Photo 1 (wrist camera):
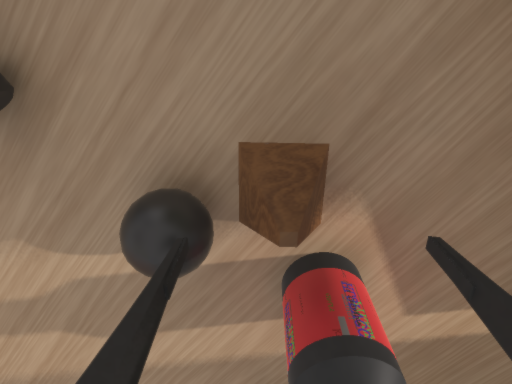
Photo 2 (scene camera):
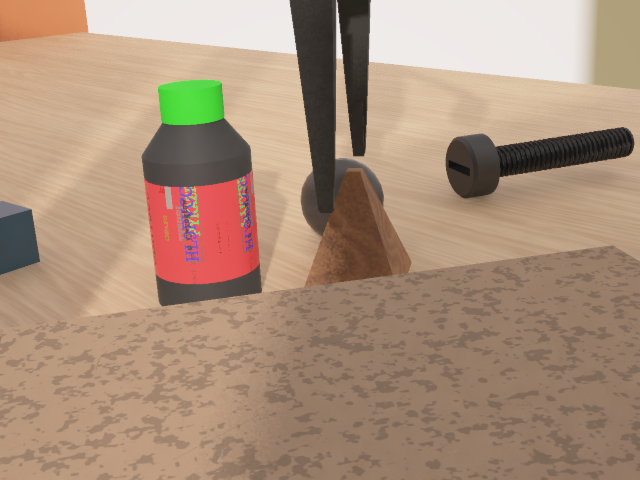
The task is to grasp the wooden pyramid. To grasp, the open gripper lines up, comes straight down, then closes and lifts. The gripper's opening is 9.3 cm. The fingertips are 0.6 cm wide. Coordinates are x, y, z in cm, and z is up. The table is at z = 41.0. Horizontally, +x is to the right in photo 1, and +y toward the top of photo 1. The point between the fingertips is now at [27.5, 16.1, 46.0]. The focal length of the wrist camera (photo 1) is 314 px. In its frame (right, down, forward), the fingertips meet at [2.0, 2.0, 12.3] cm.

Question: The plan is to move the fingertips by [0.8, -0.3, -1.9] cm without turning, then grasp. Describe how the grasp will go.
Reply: It's held firmly, and lifts cleanly.
